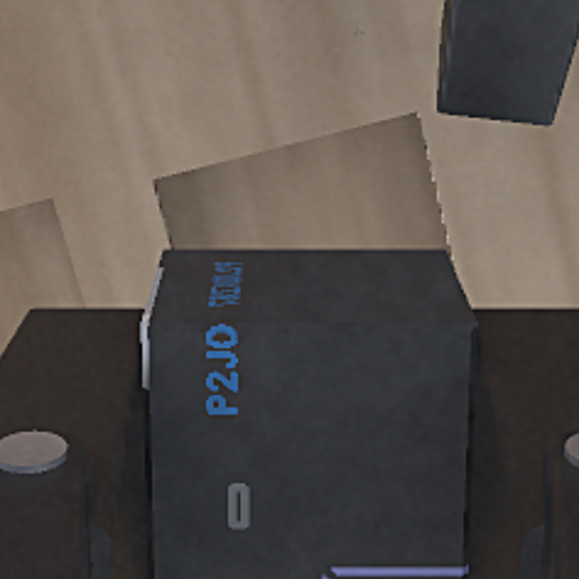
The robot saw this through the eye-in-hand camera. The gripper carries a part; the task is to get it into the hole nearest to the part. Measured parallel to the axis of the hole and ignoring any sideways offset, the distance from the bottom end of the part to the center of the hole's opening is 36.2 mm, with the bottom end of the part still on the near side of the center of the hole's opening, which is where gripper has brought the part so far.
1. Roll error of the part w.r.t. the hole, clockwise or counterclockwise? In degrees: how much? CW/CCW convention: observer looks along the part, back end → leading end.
Clockwise, 14°
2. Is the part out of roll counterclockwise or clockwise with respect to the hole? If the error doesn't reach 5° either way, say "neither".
Clockwise
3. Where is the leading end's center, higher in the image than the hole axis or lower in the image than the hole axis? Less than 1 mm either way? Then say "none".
none
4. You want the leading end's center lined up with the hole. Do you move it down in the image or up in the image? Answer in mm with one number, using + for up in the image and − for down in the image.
0.8
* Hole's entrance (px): (317, 275)
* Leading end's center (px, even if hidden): (303, 381)
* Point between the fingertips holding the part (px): (306, 427)
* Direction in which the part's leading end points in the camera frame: [0.00, -0.30, 0.95]
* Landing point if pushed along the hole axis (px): (298, 282)
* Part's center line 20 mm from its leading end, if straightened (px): (307, 459)
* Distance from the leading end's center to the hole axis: 2.3 mm
